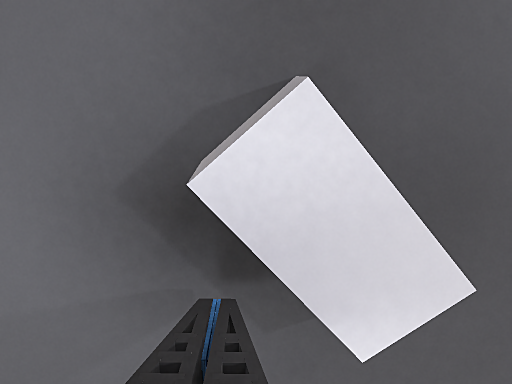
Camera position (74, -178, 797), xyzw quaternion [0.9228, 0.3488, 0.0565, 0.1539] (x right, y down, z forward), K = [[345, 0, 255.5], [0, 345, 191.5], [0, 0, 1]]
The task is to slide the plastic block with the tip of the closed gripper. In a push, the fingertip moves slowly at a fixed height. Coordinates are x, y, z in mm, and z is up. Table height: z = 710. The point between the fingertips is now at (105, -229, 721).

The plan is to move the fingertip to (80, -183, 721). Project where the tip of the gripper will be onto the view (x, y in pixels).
(263, 112)

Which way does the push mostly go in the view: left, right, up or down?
up

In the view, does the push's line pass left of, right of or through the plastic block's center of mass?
Left of it

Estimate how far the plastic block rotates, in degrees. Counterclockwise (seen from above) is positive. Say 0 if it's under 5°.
-35
